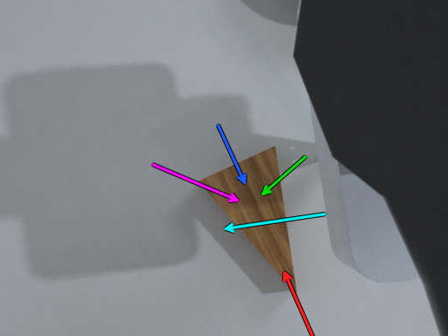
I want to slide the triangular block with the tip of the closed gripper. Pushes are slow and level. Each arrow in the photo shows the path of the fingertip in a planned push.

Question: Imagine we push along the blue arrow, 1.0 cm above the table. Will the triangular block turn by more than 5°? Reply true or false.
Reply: false

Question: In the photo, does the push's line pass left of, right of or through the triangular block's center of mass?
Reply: Through it

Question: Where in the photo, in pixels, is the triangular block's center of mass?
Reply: (256, 207)

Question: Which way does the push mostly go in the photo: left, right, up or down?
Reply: down

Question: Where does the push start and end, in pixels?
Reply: From (218, 125) to (244, 182)
